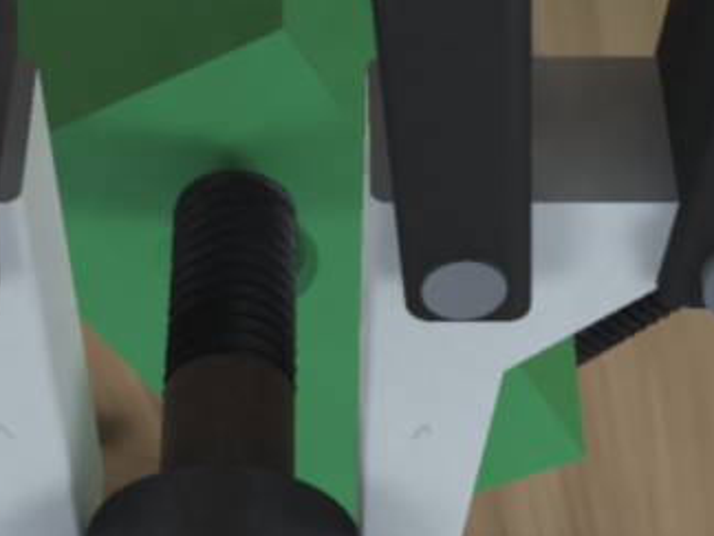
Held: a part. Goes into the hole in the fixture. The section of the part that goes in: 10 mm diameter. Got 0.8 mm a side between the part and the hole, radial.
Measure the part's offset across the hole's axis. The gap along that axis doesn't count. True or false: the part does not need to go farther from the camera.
False
